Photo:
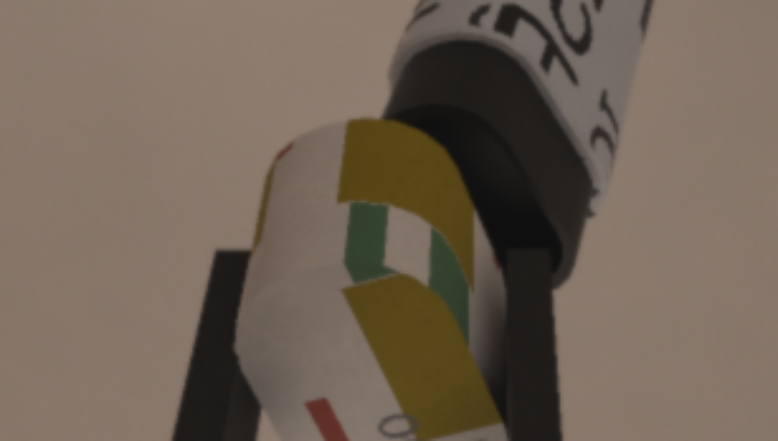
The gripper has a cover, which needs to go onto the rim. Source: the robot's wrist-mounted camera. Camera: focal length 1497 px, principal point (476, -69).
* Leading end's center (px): (387, 243)
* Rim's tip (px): (473, 205)
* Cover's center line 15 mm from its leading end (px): (378, 347)
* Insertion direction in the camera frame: [0.23, -0.53, 0.81]
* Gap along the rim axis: 9 mm
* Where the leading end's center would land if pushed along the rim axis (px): (410, 183)
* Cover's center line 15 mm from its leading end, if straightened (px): (343, 352)
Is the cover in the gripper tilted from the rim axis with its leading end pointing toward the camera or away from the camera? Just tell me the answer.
Away
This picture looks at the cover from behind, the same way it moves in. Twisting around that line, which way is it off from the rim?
Clockwise.
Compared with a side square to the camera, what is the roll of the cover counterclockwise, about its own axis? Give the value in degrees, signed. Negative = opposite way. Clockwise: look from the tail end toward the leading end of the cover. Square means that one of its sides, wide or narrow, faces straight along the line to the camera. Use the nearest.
+24.0
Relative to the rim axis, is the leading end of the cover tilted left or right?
Left
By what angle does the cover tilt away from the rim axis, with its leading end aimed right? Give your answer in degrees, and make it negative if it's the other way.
-11.7
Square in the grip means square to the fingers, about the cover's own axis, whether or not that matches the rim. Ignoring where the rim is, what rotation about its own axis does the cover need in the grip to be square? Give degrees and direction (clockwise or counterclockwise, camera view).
18.8° clockwise
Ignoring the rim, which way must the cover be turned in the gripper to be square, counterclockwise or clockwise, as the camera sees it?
It must be turned clockwise in the gripper.
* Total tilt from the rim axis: 14.3°
